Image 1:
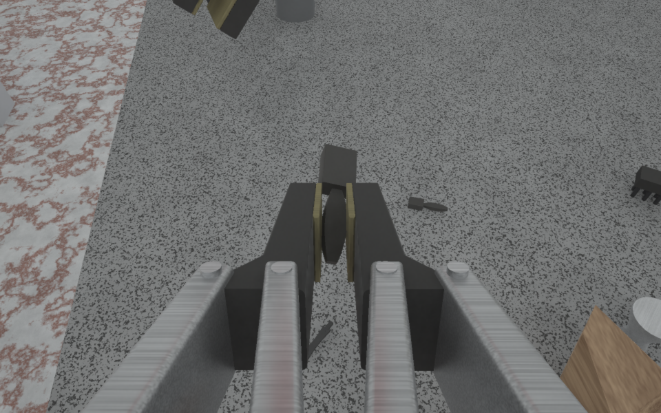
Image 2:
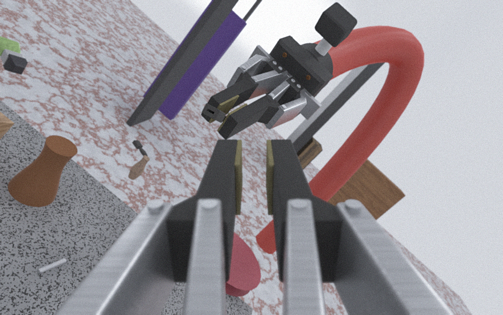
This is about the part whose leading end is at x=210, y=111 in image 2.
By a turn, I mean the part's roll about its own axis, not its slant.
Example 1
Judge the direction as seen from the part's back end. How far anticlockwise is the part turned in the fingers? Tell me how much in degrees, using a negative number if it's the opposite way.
-16
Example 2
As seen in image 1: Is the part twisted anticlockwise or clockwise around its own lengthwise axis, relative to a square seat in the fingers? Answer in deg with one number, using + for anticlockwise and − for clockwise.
-16
